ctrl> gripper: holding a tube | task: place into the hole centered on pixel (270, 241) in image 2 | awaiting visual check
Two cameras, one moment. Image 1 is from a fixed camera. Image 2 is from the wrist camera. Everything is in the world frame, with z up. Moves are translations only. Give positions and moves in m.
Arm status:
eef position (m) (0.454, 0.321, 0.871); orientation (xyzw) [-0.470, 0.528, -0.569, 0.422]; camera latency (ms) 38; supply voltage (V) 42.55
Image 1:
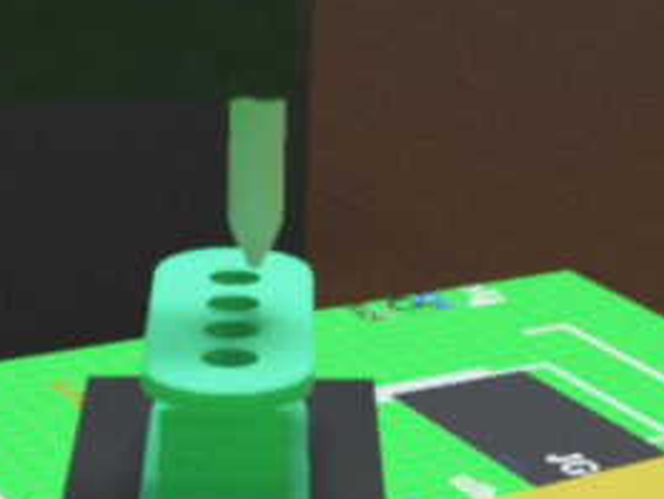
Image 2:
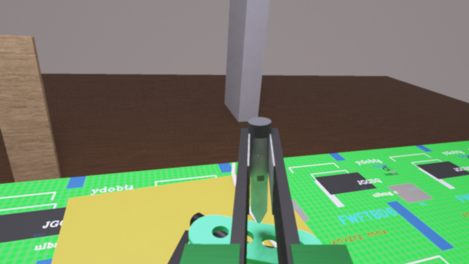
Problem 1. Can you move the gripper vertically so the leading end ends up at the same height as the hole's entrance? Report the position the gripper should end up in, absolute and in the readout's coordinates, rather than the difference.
(0.454, 0.321, 0.862)
